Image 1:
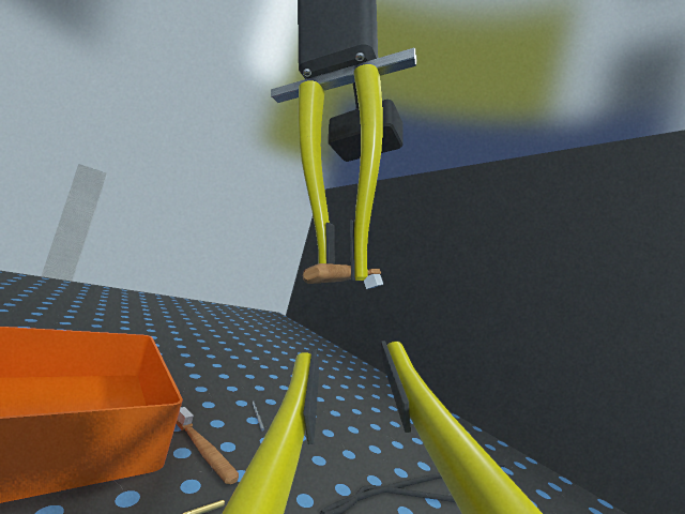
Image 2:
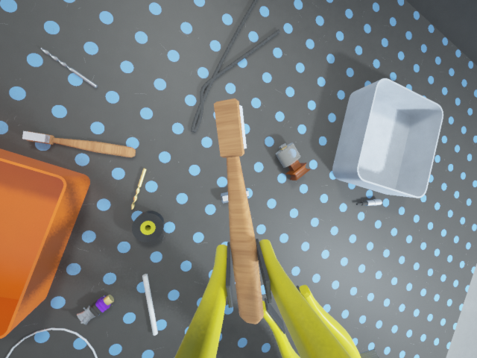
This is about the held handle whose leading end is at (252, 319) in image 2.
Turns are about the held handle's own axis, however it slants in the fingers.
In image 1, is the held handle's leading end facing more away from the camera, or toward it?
toward
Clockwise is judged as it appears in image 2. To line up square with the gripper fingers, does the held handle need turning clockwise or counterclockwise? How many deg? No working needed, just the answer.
counterclockwise, 18°
